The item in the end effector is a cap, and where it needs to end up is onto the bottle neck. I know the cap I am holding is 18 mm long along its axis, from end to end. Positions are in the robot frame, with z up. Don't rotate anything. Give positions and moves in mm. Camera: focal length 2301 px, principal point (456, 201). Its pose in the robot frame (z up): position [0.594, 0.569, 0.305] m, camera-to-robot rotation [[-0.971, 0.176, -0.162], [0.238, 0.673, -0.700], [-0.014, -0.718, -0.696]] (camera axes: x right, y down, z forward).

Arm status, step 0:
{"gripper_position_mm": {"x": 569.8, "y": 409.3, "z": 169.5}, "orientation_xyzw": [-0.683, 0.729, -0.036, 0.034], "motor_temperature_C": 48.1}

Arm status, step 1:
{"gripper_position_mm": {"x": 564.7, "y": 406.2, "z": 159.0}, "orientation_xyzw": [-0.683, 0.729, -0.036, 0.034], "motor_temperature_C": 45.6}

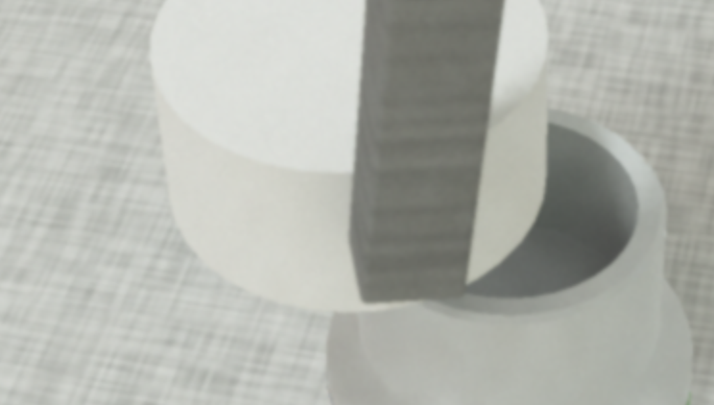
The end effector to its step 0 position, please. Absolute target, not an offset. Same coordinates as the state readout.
{"x": 569.8, "y": 409.3, "z": 169.5}
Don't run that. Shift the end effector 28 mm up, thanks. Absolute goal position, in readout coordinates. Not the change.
{"x": 564.7, "y": 406.2, "z": 187.0}
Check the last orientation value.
[-0.683, 0.729, -0.036, 0.034]
